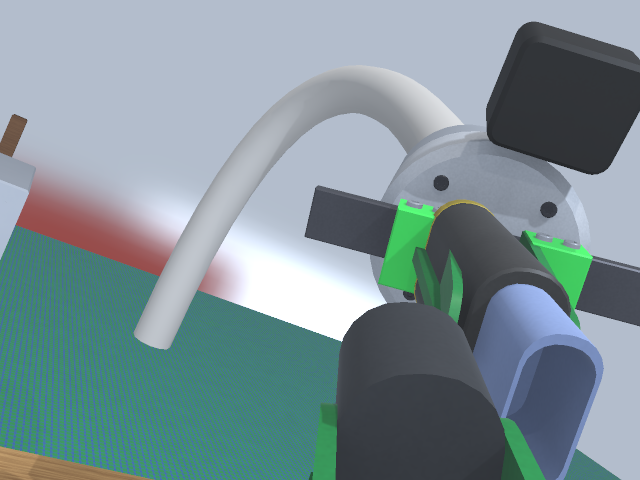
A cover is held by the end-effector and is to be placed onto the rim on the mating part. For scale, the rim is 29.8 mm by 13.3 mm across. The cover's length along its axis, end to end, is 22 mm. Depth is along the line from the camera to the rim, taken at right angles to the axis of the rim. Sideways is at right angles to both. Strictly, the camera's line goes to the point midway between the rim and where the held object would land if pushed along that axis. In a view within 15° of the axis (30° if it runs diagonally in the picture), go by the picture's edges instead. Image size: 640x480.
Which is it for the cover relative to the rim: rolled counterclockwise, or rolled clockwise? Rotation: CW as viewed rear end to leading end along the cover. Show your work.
Across its leading end, its midline runs from (335, 409) to (462, 419)
Matched to the rim, that would run from (336, 400) to (460, 428)
So it's rolled about 9° counterclockwise
Final answer: Counterclockwise

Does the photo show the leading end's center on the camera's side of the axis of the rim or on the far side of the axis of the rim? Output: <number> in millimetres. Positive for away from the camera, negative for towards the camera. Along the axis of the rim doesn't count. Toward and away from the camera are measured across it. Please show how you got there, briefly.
Leading end at (398, 414), rim at (543, 419)
Gap along the axis ≈ 9.4 mm
Pushed straight on, it lands at (394, 384)
Its miss has a component of 79.0 px towards the camera
Scale that way ≈ 5.64 px/mm
Offset = 79.0 / 5.64 = 14.0 mm
Final answer: -14.0

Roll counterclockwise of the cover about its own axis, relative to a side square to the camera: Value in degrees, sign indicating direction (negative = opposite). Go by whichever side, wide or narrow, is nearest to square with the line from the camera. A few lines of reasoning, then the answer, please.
Across its leading end, its midline runs from (335, 409) to (462, 419)
Square to the camera, that would run from (335, 421) to (462, 407)
So it's rolled about 12° clockwise
Final answer: -12

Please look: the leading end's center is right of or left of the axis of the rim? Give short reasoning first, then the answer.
Leading end at (398, 414), rim at (543, 419)
Gap along the axis ≈ 9.4 mm
Pushed straight on, it lands at (394, 384)
Its miss has a component of 128.1 px left
Scale that way ≈ 6.3 px/mm
Offset = 128.1 / 6.3 = 20.3 mm
Final answer: Left
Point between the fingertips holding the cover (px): (403, 453)
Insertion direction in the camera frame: [0.04, -0.25, 0.97]
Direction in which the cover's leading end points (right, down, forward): [0.05, -0.26, 0.96]
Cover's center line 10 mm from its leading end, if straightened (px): (404, 453)
